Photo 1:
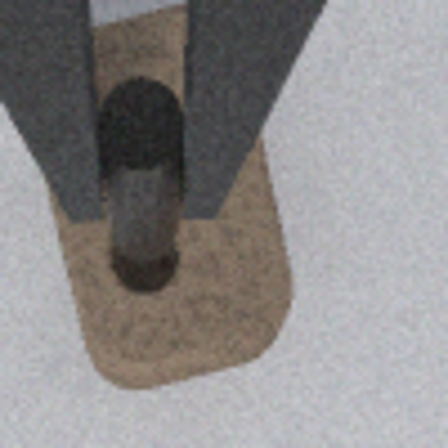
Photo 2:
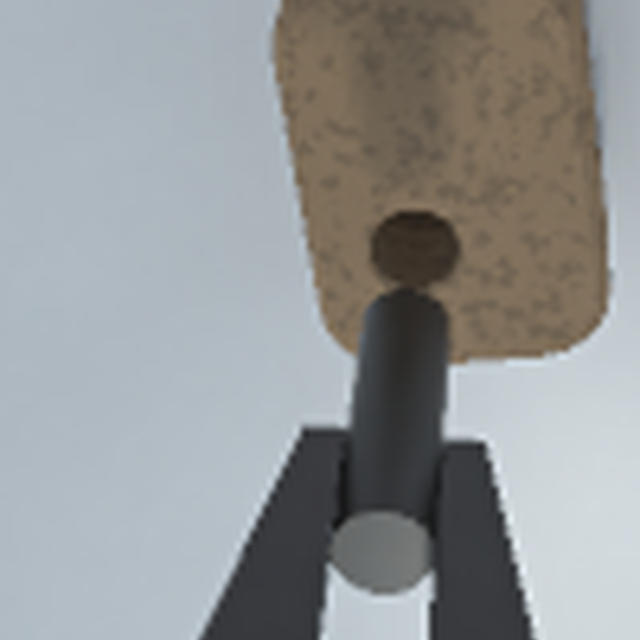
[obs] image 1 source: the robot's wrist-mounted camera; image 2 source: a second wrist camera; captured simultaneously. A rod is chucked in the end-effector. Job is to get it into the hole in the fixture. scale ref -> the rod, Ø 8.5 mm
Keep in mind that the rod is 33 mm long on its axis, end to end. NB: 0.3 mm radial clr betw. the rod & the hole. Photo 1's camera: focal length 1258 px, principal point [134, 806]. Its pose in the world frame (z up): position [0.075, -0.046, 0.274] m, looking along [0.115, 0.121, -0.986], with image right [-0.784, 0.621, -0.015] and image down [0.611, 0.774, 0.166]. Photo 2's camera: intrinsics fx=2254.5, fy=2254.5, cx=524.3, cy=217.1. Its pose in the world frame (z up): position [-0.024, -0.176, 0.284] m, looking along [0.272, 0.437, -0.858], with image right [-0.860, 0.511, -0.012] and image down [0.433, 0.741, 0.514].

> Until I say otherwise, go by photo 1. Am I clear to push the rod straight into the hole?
Yes. It's lined up and straight, so guide it straight in.
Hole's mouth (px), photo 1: [145, 256]
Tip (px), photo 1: [144, 225]
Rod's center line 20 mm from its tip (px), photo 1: [142, 170]
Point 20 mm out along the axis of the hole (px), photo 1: [144, 211]
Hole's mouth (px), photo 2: [414, 252]
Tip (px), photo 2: [406, 327]
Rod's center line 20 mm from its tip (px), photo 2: [393, 454]
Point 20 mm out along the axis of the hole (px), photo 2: [402, 367]
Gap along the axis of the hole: 13.6 mm
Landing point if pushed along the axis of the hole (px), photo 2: [414, 250]
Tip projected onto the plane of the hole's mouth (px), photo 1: [145, 254]
